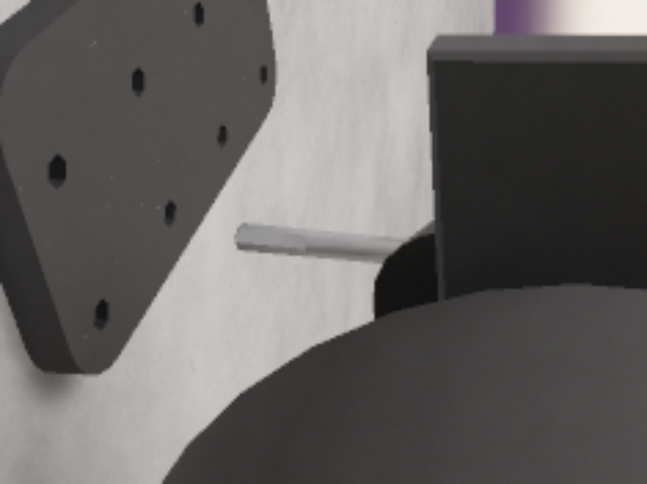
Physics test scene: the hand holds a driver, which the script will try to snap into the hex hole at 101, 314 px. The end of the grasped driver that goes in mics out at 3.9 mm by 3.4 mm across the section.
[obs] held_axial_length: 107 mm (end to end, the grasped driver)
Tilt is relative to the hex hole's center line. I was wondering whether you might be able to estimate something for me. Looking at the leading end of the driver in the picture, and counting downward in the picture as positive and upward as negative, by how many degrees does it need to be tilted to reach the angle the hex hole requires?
+3°

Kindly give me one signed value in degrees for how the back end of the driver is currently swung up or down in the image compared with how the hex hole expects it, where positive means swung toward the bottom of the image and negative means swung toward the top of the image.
+3°

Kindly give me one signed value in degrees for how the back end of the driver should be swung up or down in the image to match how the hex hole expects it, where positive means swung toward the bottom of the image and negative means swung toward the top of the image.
-3°

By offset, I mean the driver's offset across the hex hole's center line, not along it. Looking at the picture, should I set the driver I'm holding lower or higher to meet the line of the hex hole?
lower
